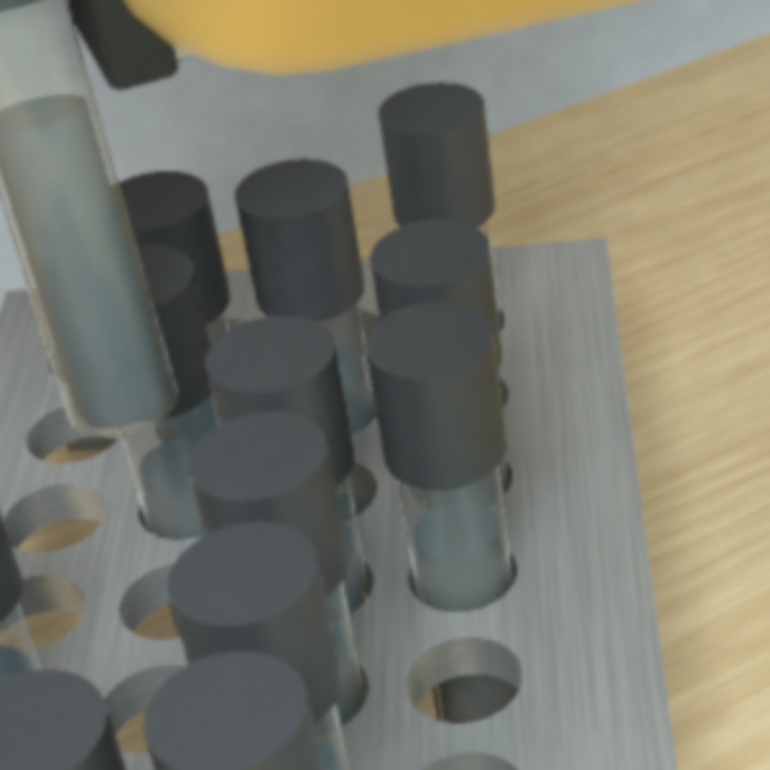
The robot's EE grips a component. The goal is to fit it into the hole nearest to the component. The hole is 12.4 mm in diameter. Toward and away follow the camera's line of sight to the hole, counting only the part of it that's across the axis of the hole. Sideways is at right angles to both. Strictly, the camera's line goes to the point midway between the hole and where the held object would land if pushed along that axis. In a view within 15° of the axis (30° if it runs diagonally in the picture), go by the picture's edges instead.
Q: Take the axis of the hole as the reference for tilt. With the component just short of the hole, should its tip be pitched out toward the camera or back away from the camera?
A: Back away from the camera
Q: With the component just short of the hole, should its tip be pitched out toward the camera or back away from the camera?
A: Back away from the camera
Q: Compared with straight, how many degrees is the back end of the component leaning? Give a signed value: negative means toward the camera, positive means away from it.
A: +10°
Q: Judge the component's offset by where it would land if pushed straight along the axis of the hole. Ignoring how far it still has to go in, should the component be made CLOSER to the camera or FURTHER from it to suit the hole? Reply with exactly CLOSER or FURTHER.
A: FURTHER
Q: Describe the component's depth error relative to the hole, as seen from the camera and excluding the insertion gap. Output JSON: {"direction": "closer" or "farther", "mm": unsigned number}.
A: {"direction": "closer", "mm": 3.9}
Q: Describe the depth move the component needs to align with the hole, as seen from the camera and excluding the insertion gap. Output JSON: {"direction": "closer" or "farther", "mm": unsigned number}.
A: {"direction": "farther", "mm": 3.9}
